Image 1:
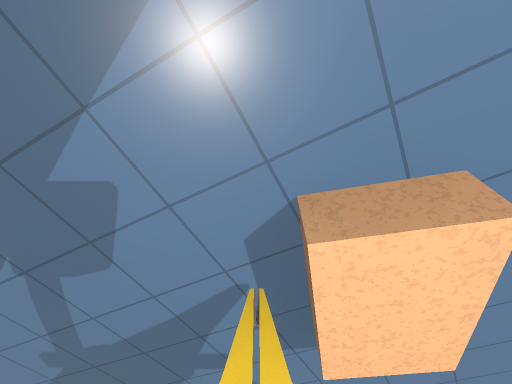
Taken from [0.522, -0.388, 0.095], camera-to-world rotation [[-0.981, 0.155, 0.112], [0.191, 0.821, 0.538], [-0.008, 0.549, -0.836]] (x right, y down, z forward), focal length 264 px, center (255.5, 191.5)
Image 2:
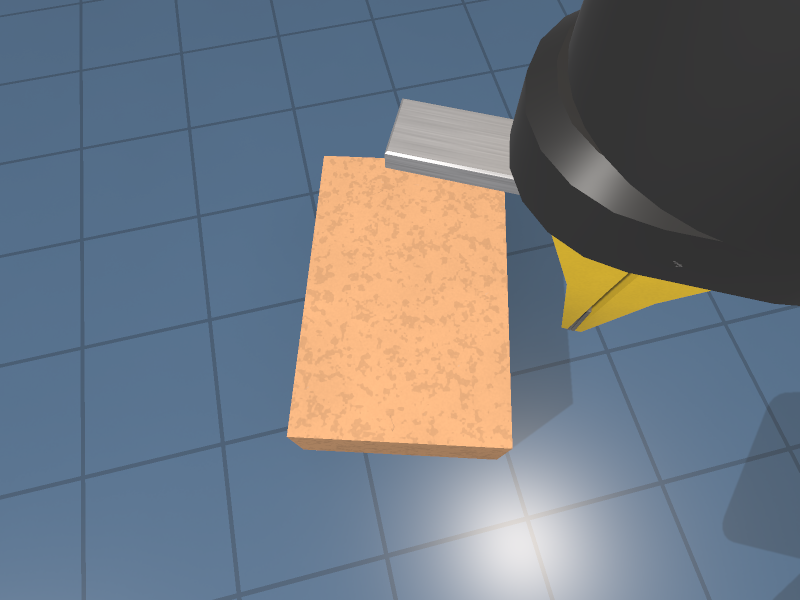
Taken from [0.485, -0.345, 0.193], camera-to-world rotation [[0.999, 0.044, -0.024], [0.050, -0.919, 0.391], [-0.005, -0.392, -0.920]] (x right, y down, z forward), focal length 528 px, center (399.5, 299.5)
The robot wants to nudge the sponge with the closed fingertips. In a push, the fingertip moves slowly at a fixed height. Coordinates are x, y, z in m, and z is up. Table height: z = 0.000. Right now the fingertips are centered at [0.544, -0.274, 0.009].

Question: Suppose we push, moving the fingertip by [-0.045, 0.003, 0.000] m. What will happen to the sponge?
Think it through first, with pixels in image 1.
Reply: The push goes from [256, 290] to [345, 283].
In image 1, it goes mostly right.
The center of mass is at [383, 291]. Projected to the push's height, it's at [379, 282].
The push's line passes through the center of mass.
Pushing right, through the center of mass, slides it with almost no turn.
Answer: It slides along with almost no turn.

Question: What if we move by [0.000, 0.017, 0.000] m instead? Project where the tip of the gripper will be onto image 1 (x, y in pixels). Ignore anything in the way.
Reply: [262, 309]

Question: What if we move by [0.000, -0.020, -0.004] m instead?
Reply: [249, 258]
